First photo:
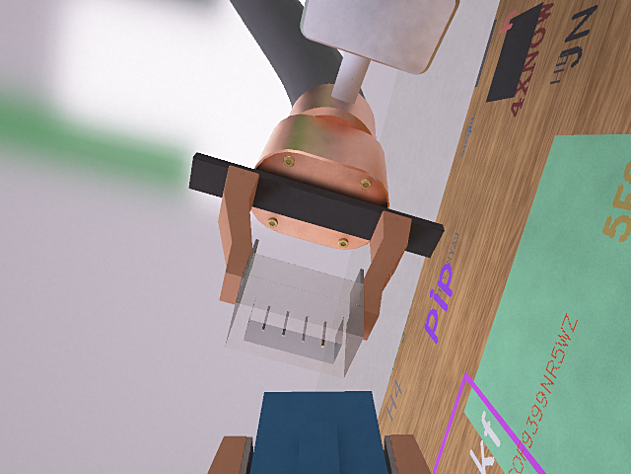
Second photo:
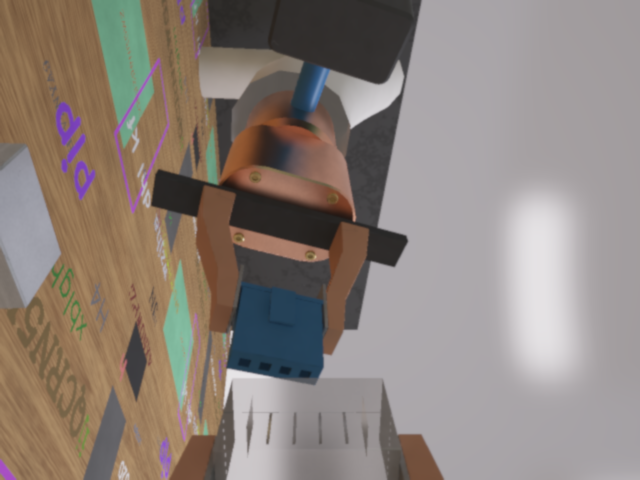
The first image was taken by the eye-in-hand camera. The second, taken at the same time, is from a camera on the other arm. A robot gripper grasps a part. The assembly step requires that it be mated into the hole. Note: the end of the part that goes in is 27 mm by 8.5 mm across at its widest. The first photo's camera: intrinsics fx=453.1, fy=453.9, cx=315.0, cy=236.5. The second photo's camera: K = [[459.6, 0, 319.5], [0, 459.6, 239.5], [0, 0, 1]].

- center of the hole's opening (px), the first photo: (292, 342)
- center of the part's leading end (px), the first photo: (318, 405)
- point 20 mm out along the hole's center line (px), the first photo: (281, 401)
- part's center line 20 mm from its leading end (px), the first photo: (318, 465)
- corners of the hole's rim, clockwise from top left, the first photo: (249, 319), (342, 344), (333, 364), (243, 340)
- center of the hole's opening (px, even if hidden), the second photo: (307, 409)
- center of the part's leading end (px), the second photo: (275, 368)
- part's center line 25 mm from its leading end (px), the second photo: (279, 309)
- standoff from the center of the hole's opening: 18.4 mm
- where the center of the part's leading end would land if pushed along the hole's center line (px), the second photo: (269, 410)
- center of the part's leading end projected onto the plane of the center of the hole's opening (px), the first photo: (323, 351)
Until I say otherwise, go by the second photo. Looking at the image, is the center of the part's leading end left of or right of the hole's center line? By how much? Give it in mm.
left, 9.4 mm
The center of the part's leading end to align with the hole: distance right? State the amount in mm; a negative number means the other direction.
+9.4
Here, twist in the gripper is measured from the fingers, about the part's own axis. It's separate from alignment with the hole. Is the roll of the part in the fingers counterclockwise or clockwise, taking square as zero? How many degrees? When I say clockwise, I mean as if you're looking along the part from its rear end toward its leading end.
0°
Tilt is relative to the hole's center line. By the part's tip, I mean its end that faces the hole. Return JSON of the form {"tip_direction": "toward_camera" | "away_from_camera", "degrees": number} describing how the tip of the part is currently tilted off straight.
{"tip_direction": "away_from_camera", "degrees": 17}
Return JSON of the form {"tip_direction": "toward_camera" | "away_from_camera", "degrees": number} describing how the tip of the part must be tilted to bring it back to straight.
{"tip_direction": "toward_camera", "degrees": 17}
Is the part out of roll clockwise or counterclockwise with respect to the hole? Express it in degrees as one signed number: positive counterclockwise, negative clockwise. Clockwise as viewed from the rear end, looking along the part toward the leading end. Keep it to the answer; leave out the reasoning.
+17
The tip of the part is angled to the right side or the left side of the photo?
It is angled to the right side.
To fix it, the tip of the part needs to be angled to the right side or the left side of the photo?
It needs to be angled to the left side.
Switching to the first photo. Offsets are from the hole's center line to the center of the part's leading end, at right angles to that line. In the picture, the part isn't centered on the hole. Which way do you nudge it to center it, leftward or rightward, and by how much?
Leftward, 9.2 mm
